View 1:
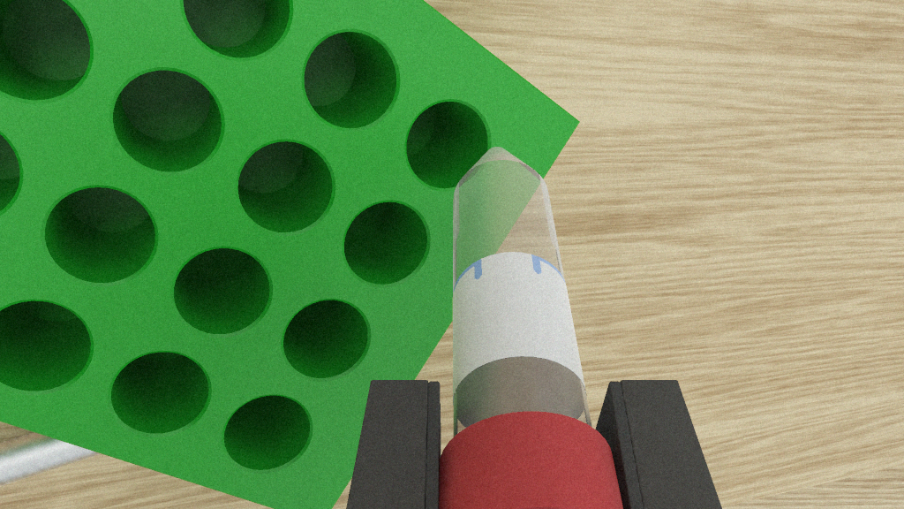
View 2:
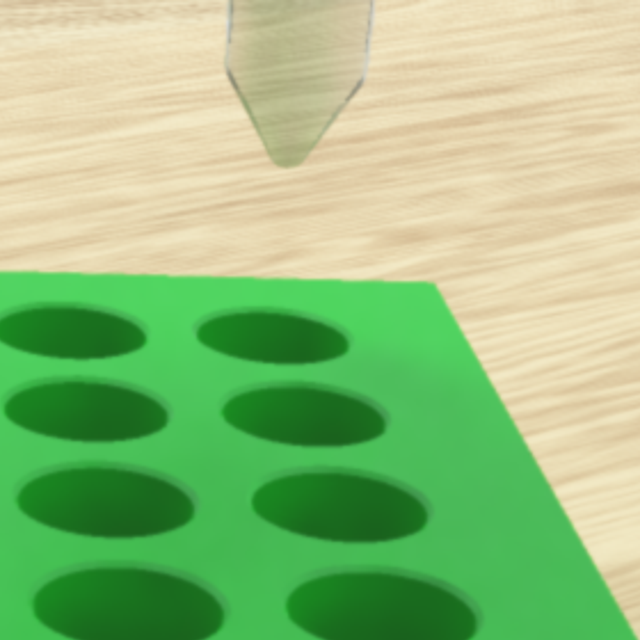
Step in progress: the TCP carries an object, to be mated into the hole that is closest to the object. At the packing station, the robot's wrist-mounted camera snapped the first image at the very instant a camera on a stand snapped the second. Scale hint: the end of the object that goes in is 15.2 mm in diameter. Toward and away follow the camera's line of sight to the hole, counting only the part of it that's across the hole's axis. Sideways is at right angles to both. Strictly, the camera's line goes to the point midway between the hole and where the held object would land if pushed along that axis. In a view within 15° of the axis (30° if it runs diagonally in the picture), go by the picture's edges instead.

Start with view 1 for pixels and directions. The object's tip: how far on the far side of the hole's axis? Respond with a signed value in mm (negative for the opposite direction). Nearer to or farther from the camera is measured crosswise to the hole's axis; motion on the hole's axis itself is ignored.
0

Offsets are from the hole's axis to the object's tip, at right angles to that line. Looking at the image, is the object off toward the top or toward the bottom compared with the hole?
It's off toward the top of the image.

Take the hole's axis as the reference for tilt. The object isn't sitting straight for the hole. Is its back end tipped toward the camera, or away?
Toward

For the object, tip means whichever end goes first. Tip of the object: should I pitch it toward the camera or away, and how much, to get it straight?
Toward, 9.5°

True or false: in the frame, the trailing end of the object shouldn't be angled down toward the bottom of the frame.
True

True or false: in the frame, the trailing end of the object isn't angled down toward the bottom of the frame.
False
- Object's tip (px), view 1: (496, 156)
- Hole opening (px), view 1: (448, 146)
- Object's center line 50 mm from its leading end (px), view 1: (516, 374)
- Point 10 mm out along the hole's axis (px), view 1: (468, 155)
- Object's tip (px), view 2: (287, 156)
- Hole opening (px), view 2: (273, 334)
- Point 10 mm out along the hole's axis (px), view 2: (281, 249)
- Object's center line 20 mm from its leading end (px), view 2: (300, 17)
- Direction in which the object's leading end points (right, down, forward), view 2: [0.02, 0.56, 0.83]
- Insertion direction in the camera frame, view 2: [-0.05, 0.88, 0.47]
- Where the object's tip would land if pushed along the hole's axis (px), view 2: (270, 327)
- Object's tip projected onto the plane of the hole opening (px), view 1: (454, 136)
